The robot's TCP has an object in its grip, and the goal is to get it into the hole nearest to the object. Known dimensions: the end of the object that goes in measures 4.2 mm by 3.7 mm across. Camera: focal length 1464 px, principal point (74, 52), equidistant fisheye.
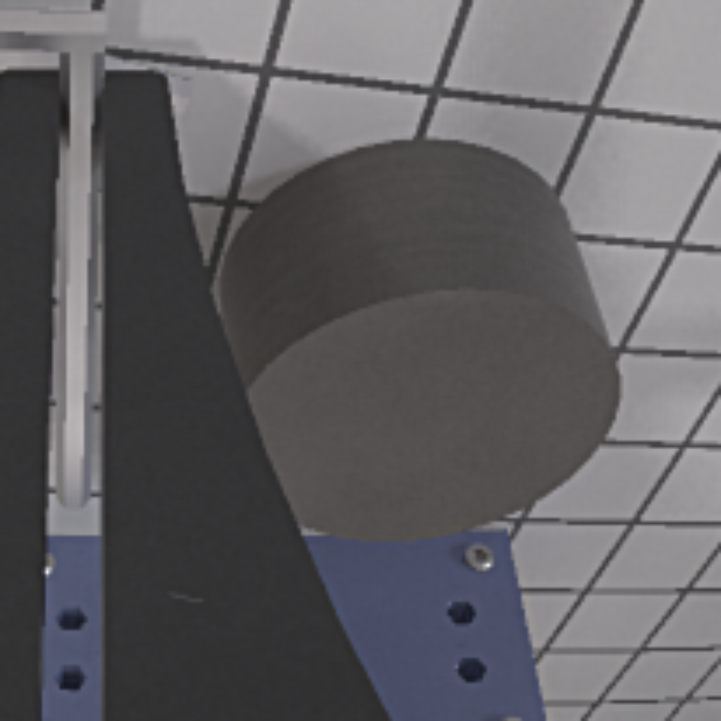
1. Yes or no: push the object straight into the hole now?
Yes. It's lined up and straight, so guide it straight in.
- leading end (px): (73, 498)
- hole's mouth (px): (71, 618)
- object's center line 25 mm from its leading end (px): (75, 368)
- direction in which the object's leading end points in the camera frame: [-0.01, 0.81, 0.59]
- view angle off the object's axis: 36°
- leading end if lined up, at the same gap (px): (73, 497)
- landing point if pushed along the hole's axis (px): (71, 619)
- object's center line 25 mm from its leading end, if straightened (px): (75, 368)
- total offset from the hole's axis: 0.1 mm
